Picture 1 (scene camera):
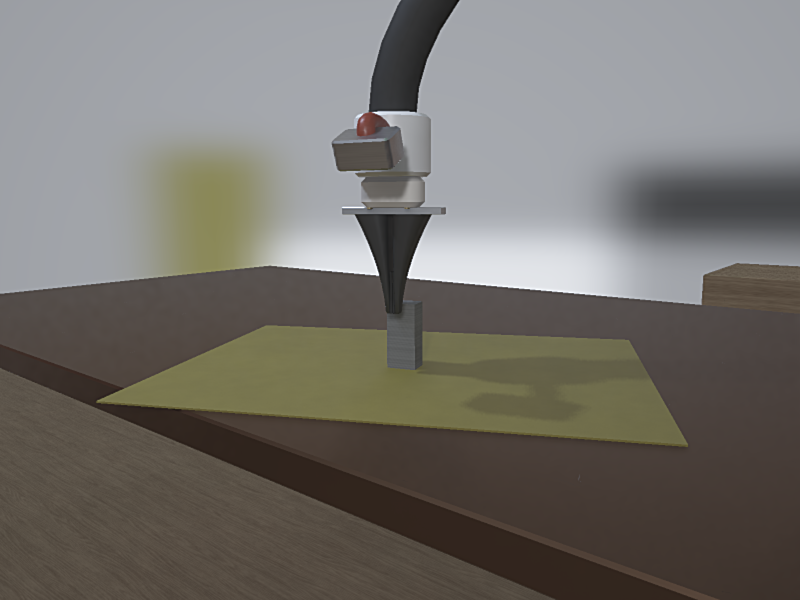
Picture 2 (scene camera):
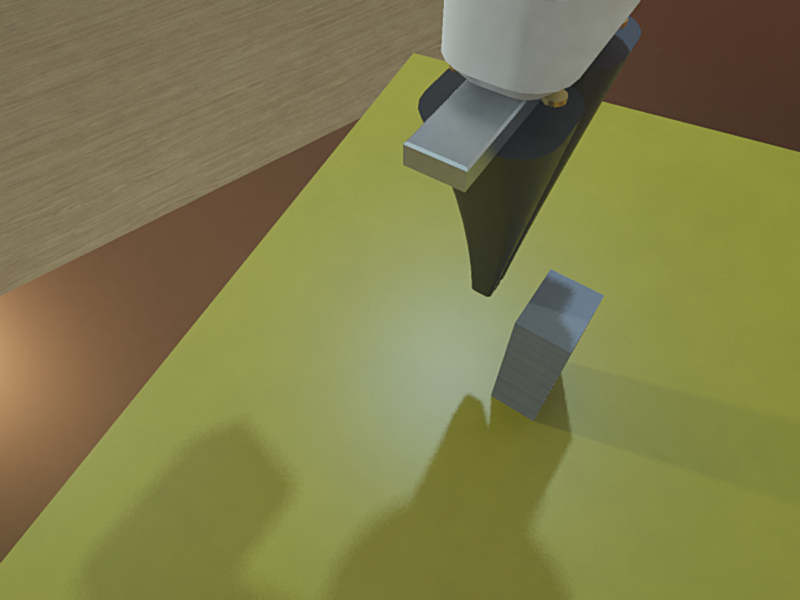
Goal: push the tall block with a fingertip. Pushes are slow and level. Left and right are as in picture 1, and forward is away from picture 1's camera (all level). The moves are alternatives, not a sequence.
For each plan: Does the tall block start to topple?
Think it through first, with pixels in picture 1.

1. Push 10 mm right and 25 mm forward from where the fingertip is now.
Center of mass: (404, 334)
Path: (393, 313) to (404, 308)
The push is 55 mm up, and the edge of the base is 10 mm past the center of mass.
Tipping takes table friction over about 0.2, and most tables have more.
Answer: Yes.

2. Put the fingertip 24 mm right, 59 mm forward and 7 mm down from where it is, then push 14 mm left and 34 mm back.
Center of mass: (404, 334)
Path: (419, 309) to (405, 315)
The push is 48 mm up, and the edge of the base is 10 mm past the center of mass.
Tipping takes table friction over about 0.2, and most tables have more.
Answer: Yes.
